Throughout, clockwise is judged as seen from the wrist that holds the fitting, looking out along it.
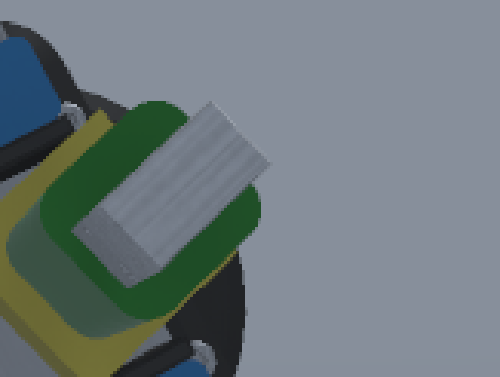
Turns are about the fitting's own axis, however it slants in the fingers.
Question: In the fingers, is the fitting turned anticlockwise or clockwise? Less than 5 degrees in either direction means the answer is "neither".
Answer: clockwise
